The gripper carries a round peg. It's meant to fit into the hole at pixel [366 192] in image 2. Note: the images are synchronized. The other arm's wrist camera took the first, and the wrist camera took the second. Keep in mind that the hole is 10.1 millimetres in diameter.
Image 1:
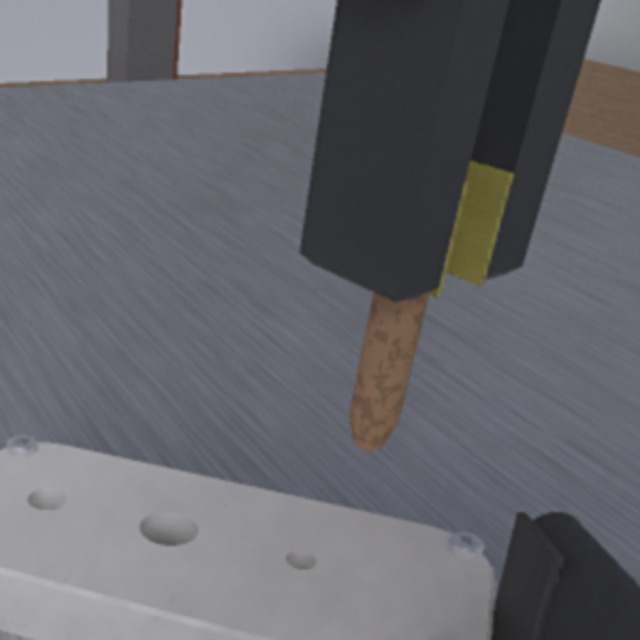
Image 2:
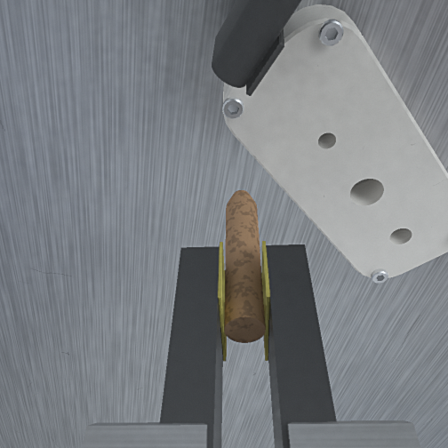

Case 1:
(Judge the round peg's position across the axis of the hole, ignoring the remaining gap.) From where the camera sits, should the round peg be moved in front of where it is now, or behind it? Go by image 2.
behind
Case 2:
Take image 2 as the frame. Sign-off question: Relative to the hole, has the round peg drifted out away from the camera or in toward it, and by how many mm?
In toward the camera, 14.6 mm
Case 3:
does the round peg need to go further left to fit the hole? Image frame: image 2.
no
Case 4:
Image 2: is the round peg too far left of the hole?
yes
